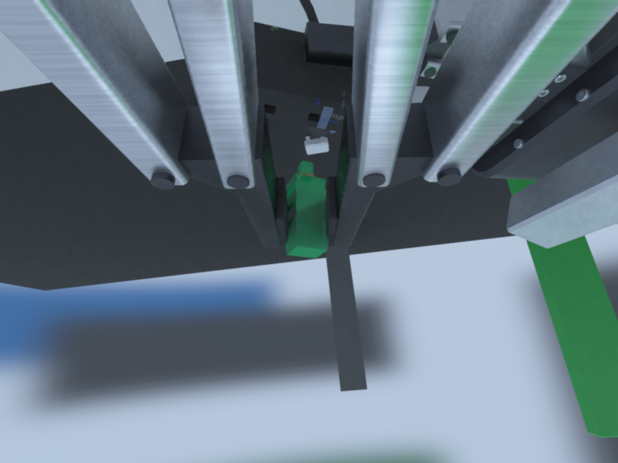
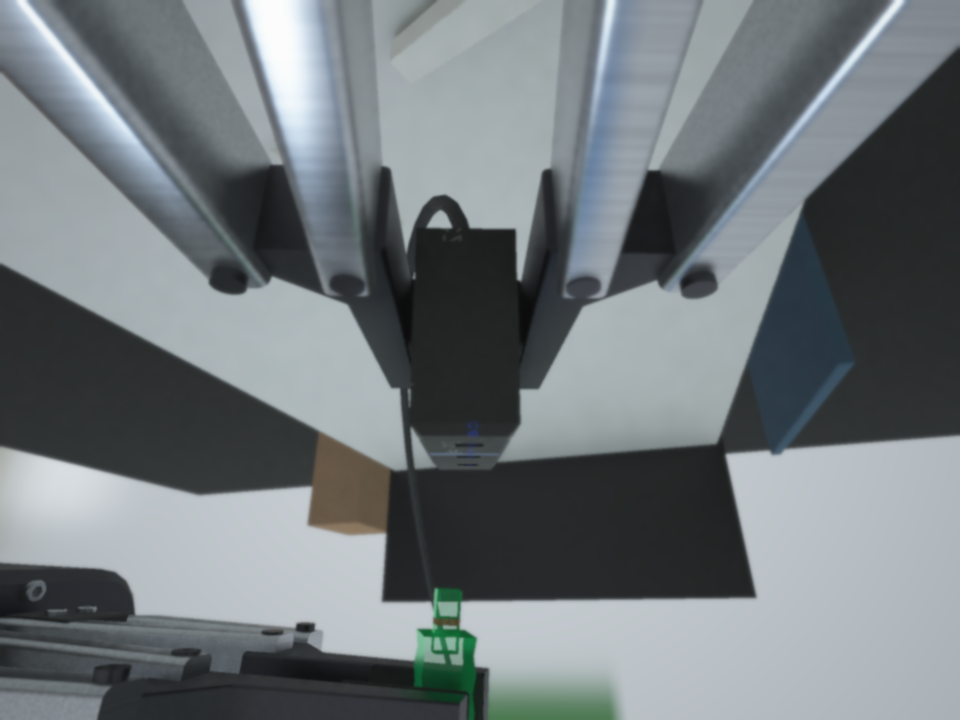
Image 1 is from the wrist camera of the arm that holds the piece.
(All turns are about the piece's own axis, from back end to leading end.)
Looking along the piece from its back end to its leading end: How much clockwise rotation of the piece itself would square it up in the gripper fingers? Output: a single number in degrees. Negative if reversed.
-23
